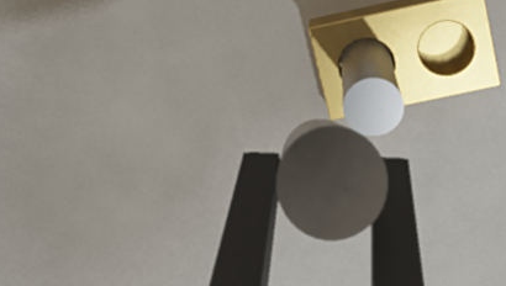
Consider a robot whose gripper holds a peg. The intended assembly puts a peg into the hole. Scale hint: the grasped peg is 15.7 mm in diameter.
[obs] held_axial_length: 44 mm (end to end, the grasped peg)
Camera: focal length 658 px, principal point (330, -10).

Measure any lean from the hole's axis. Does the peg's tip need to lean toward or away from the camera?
It needs to lean toward the camera.
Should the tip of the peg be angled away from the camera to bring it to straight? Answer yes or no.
no
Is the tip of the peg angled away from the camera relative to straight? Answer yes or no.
yes
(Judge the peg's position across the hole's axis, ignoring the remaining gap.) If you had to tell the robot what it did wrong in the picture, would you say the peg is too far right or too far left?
I'd say it's too far left.
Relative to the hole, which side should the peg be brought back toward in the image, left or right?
Right
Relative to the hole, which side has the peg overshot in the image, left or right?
Left
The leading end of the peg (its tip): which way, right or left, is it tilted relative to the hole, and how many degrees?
Left, 9°
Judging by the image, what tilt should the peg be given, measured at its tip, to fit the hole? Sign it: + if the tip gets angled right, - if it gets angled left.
9°
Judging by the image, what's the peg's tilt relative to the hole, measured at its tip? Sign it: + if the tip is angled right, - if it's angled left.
-9°
